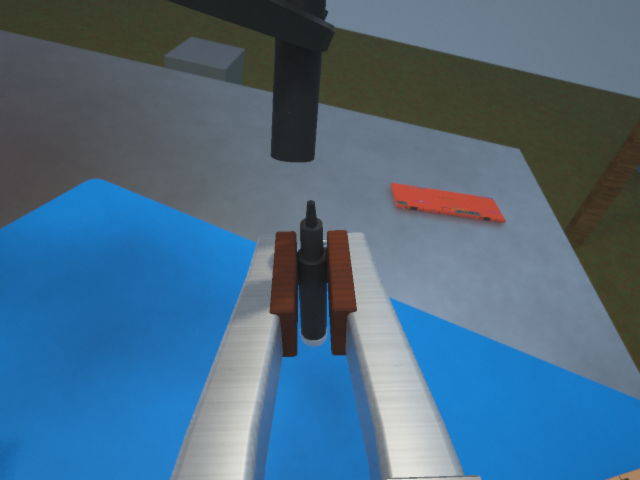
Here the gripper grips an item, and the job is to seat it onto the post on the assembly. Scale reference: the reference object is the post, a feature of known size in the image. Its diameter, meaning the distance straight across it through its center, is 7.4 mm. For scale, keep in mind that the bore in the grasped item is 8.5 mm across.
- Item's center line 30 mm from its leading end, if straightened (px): [286, 39]

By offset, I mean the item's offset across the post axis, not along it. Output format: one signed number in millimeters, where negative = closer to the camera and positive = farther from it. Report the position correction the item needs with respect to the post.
-0.9

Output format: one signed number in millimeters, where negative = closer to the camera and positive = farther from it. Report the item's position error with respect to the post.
0.9
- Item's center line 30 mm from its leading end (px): [299, 34]

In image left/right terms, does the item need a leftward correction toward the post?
No
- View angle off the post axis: 54°

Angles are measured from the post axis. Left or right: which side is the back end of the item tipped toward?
Right
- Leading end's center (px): [292, 158]
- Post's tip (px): [310, 202]

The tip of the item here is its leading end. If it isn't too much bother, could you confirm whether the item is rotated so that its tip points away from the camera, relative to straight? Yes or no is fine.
No
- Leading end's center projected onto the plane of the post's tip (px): [294, 201]
